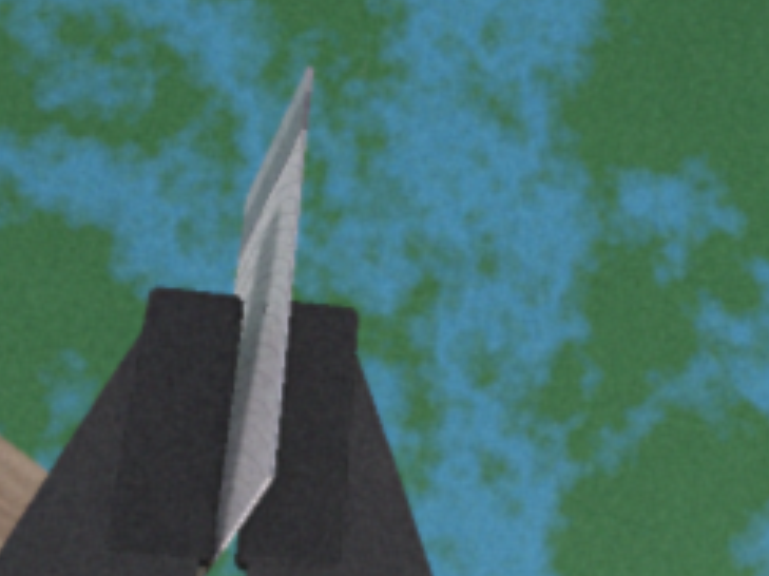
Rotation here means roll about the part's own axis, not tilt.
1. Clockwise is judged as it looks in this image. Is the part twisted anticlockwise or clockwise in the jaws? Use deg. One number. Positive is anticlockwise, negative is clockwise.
-13

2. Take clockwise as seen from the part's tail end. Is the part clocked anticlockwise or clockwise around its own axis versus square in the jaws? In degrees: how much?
Clockwise, 13°

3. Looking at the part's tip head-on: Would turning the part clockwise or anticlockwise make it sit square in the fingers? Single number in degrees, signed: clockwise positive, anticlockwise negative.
13

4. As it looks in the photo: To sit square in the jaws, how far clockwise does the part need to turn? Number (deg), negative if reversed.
-13
